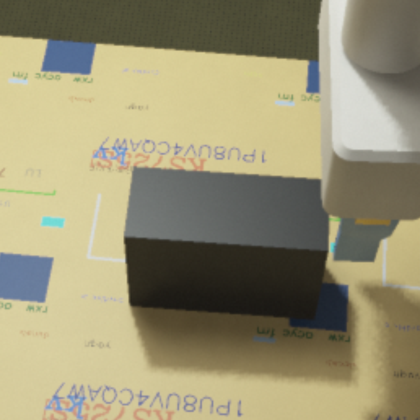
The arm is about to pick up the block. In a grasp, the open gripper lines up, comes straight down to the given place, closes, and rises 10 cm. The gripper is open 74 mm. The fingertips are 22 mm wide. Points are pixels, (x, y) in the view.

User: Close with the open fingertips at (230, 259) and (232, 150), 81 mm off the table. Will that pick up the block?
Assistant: No
